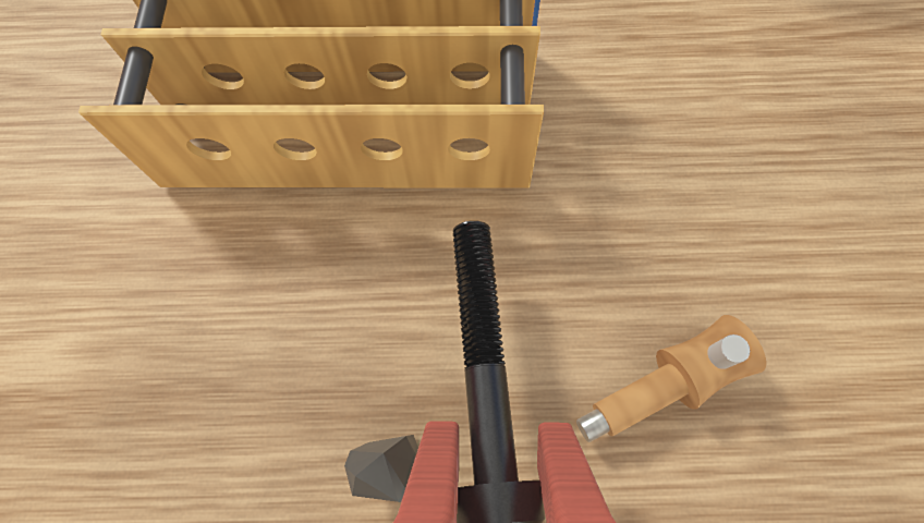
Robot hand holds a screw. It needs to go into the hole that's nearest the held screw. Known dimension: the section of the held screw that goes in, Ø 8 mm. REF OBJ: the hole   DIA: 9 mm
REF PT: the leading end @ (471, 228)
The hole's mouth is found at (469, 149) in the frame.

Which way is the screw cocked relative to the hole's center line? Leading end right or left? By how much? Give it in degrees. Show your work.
Leading end at (471, 228)
50 mm back along its center line: (496, 487)
If it were straight, that would be at (468, 488)
The difference has a component of 27.6 px right
At about 5.74 px/mm, that's 27.6 / 5.74 = 4.8 mm
Its rear end leans asin(4.8 / 50) = 6° that way, so its leading end points left
Answer: 6 deg left
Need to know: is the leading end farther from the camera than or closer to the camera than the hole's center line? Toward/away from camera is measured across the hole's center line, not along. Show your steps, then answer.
Leading end at (471, 228), hole at (469, 149)
Gap along the axis ≈ 17.6 mm
Pushed straight in, it lands at (471, 154)
Its miss has a component of 4.6 px farther from the camera
Scale that way ≈ 2.44 px/mm
Offset = 4.6 / 2.44 = 1.9 mm
Answer: farther
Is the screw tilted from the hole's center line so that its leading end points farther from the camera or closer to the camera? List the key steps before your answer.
If it were straight, the screw would be seen about 66° from end-on
It's seen about 64° from end-on
Its rear end leans 66 - 64 = 2° closer to the camera, so its leading end points farther from the camera
Answer: farther
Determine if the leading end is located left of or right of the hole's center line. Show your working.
Leading end at (471, 228), hole at (469, 149)
Gap along the axis ≈ 17.6 mm
Pushed straight in, it lands at (471, 154)
Its miss has a component of 2.8 px right
Scale that way ≈ 4.64 px/mm
Offset = 2.8 / 4.64 = 0.6 mm
Answer: right
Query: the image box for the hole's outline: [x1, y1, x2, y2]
[448, 138, 489, 160]
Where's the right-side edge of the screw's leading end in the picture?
(489, 227)
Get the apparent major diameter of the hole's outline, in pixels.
42
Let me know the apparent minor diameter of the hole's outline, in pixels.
22
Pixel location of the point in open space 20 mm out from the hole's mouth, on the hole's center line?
(468, 235)
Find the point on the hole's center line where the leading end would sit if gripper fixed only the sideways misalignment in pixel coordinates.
(468, 225)
